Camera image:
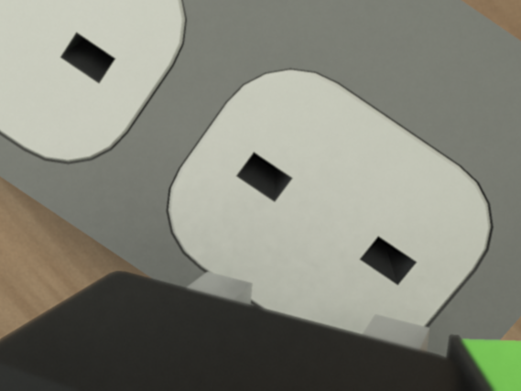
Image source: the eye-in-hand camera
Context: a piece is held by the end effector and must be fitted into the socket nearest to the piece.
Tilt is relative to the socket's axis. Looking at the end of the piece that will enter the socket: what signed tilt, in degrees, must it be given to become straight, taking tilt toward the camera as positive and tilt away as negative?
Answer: 9.1°

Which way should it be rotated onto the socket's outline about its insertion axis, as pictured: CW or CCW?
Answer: CW

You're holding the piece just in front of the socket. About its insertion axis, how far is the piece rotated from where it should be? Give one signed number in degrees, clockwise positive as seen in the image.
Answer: -30.7°

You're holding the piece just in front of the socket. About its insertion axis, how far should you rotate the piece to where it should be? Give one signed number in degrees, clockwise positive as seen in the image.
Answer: +30.7°

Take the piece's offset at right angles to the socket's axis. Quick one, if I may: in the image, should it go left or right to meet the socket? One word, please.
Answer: right

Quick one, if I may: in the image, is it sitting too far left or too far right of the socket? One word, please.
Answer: left

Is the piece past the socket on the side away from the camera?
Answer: Yes

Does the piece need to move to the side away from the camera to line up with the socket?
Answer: No

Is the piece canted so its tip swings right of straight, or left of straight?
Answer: Right
